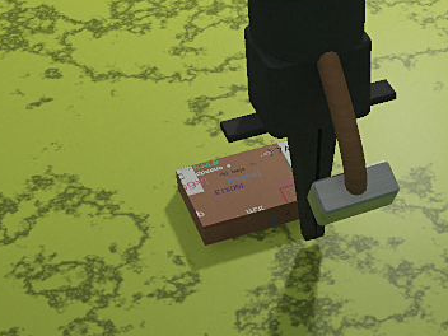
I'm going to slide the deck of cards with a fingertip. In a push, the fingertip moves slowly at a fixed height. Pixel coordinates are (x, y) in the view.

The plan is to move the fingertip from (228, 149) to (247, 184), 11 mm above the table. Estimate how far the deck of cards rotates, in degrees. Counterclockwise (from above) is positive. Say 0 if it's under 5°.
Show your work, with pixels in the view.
In the view, it goes mostly down.
The center of mass is at (250, 190).
The push's line passes through the center of mass.
Pushing down, through the center of mass, slides it with almost no turn.
Answer: 0
